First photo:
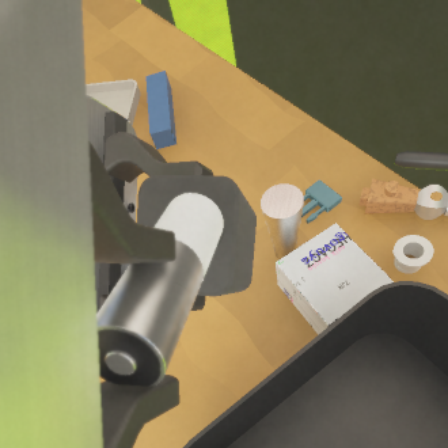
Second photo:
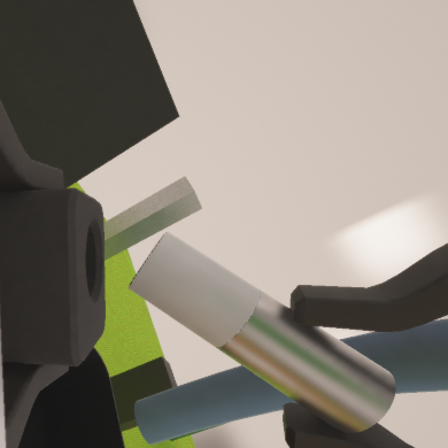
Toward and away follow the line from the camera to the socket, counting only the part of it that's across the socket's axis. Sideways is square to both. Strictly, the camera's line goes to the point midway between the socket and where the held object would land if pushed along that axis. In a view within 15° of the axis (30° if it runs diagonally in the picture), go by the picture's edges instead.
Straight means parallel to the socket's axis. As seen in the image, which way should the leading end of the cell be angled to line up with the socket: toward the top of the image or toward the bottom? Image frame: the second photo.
bottom
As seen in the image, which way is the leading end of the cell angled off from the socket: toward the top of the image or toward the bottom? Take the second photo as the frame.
top
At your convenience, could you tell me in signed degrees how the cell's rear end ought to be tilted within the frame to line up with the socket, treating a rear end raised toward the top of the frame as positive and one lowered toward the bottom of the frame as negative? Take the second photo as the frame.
+34°
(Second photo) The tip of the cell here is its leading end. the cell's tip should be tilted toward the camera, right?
no
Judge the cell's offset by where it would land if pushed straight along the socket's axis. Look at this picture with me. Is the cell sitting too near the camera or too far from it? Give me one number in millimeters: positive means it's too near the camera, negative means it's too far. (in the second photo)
-4.5 mm
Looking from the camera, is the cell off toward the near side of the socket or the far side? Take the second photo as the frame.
Far side
